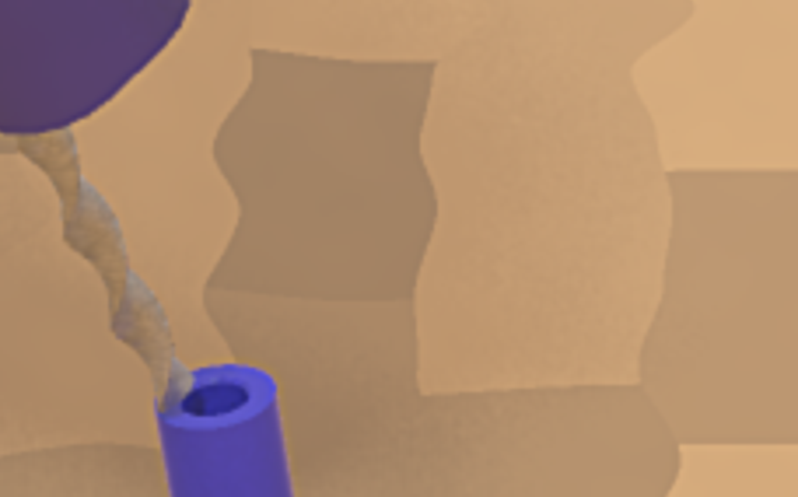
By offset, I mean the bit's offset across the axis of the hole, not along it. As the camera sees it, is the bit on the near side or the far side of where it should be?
the near side

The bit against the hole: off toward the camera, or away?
toward the camera

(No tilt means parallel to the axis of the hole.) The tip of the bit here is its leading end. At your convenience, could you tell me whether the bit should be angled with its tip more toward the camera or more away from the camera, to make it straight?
Toward

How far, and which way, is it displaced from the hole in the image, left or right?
3 mm left

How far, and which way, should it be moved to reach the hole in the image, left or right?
3 mm right

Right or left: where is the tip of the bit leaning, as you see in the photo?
right

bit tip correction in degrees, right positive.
-11.8
